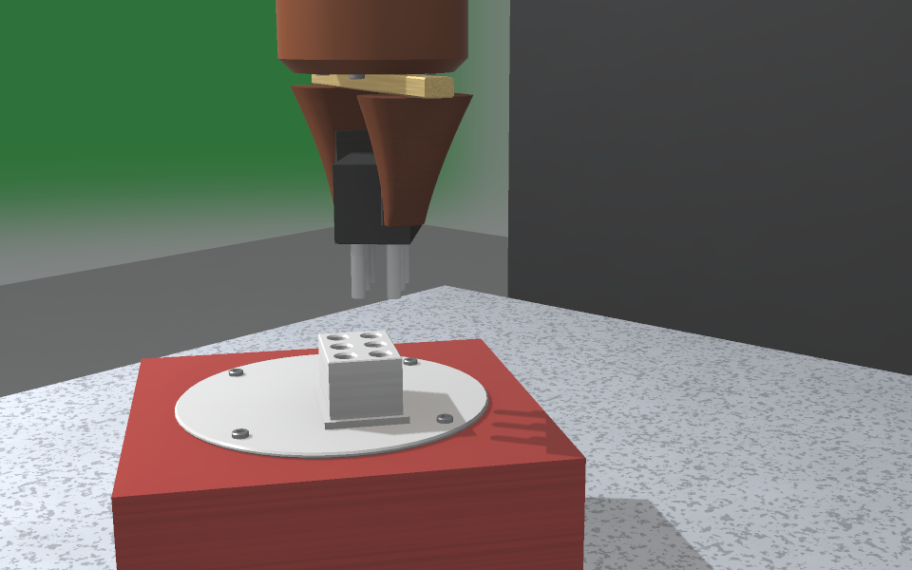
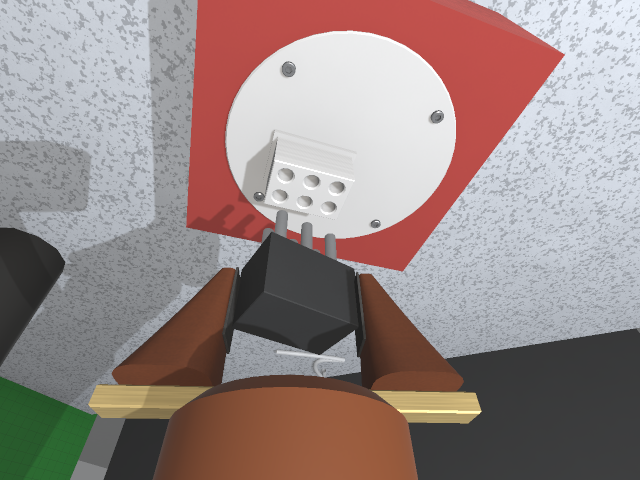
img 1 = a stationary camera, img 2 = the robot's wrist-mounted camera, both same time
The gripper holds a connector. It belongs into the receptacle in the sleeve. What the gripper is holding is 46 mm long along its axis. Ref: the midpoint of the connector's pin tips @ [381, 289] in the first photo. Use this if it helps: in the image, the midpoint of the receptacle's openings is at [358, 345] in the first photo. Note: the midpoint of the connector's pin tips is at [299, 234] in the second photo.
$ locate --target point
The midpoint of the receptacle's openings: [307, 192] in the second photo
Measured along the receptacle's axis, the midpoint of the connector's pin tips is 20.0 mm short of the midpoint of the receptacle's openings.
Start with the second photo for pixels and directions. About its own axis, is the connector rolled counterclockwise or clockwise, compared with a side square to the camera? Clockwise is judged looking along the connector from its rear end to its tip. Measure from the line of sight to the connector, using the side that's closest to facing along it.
clockwise
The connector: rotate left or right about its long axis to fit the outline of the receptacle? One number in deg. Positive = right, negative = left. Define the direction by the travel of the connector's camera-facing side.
-16
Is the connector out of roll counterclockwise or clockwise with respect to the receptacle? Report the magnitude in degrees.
16 deg clockwise
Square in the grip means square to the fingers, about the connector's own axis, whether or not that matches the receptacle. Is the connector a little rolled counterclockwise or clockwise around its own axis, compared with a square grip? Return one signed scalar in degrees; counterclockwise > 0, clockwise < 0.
-29
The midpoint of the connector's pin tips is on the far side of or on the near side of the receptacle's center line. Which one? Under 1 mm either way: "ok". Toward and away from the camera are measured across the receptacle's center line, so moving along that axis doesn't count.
far side
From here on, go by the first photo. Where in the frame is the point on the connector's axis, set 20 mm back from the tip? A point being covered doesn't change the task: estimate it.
[380, 232]
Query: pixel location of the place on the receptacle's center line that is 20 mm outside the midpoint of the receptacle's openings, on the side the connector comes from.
[357, 289]
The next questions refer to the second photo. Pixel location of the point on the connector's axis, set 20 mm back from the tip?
[298, 269]
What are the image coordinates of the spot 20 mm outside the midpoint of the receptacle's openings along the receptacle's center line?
[307, 221]
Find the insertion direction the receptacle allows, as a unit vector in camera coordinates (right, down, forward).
[-0.01, -0.71, 0.71]
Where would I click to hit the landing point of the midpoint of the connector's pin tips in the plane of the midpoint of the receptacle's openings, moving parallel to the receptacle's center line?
[300, 205]
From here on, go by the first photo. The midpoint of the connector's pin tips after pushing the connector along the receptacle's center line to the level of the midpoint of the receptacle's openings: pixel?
[382, 344]
